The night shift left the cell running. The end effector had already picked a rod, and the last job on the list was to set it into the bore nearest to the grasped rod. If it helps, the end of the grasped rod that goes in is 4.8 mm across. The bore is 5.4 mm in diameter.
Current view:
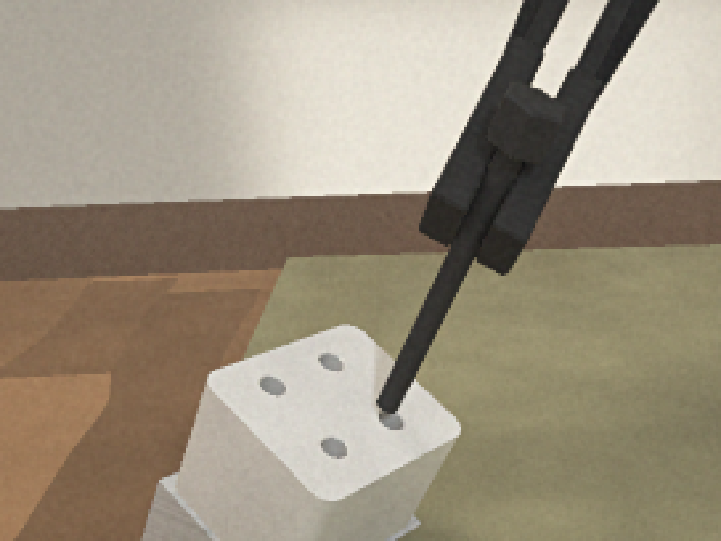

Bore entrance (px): (391, 419)
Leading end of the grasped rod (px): (386, 407)
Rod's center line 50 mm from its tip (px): (486, 203)
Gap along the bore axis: 2.3 mm
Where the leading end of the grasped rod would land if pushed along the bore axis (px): (382, 415)
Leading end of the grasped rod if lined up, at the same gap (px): (395, 411)

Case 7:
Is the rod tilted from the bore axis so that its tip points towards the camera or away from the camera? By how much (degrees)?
0°
